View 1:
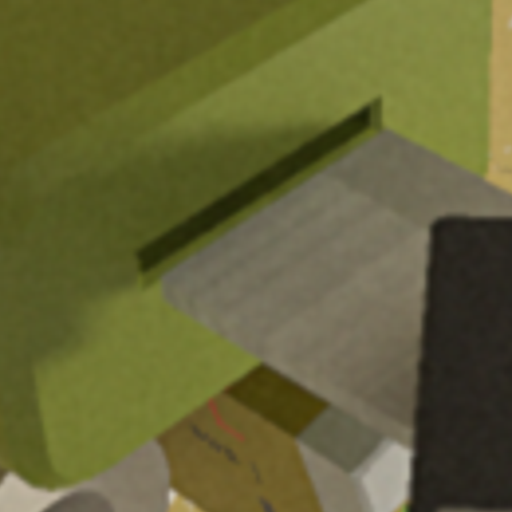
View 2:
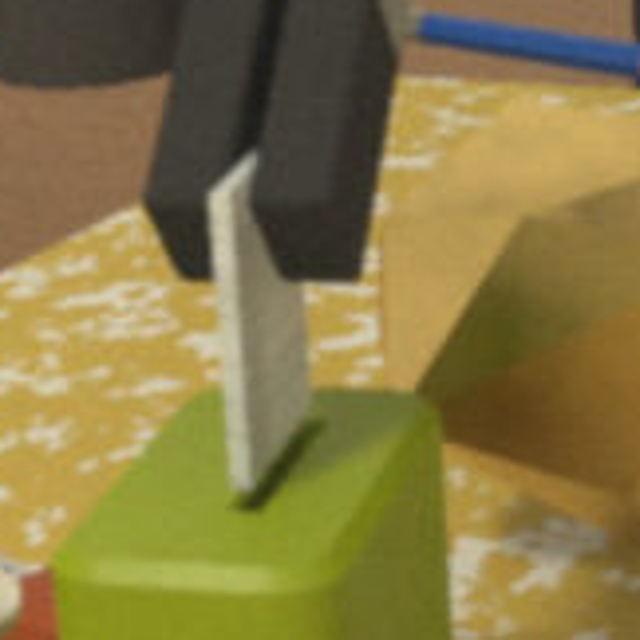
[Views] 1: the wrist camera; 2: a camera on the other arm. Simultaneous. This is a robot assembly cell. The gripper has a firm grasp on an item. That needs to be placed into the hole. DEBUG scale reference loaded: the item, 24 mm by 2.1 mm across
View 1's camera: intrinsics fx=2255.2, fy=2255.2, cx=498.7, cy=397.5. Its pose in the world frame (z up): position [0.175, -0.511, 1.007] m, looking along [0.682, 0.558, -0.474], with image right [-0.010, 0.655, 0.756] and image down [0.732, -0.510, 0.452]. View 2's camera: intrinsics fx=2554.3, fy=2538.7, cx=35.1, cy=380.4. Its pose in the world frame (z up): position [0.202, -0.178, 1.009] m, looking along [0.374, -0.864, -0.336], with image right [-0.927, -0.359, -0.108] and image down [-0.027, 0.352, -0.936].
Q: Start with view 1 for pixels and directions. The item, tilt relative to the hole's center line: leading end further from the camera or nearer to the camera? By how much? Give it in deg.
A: further, 1°
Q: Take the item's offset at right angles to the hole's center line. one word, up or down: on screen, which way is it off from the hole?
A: down
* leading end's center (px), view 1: (277, 210)
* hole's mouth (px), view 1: (265, 189)
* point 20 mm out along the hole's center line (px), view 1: (464, 304)
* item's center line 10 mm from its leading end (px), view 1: (374, 264)
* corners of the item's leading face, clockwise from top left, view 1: (158, 276), (385, 127), (386, 149), (161, 299)
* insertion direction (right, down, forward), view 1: [-0.76, -0.45, 0.47]
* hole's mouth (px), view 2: (279, 464)
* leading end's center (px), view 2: (273, 447)
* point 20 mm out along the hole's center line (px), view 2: (265, 287)
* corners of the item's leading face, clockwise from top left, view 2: (293, 406), (312, 407), (250, 491), (231, 490)
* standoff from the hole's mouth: 2 mm
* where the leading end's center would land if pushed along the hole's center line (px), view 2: (274, 461)
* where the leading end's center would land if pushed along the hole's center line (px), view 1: (261, 200)
